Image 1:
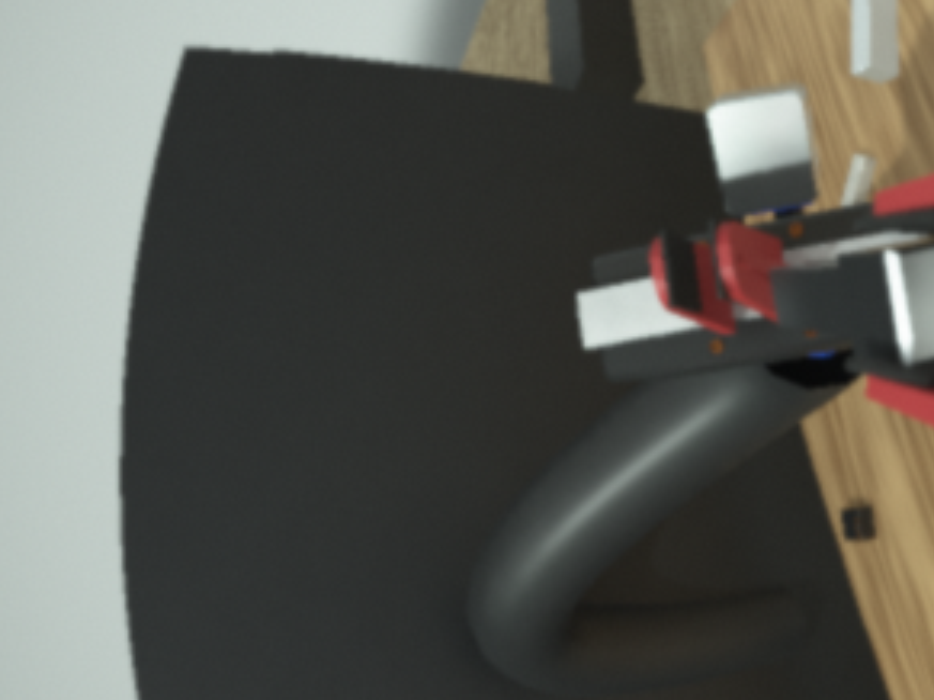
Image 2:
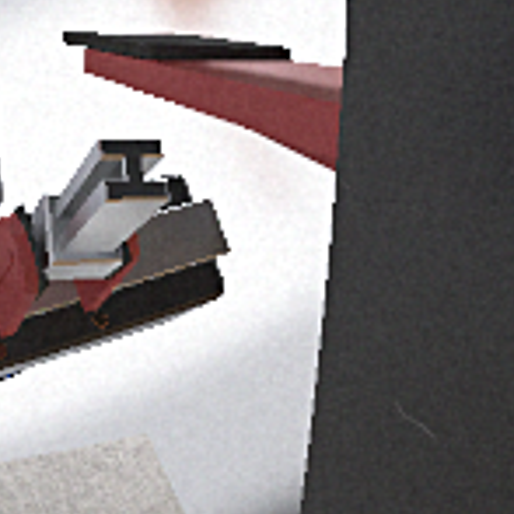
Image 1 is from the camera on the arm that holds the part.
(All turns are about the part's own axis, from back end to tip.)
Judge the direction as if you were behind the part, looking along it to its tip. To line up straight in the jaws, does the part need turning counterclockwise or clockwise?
clockwise
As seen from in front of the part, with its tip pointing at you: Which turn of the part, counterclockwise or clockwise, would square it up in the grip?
counterclockwise
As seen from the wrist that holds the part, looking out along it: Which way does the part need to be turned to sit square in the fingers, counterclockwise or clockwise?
clockwise
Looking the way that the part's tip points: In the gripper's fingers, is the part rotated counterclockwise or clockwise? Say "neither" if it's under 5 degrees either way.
counterclockwise
